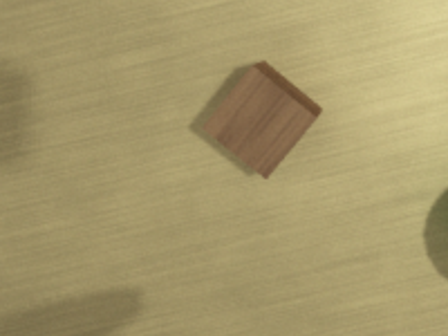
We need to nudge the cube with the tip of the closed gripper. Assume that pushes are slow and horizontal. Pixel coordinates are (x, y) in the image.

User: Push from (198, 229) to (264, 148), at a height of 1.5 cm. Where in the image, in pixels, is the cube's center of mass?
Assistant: (265, 118)

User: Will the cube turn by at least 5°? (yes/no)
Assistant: yes
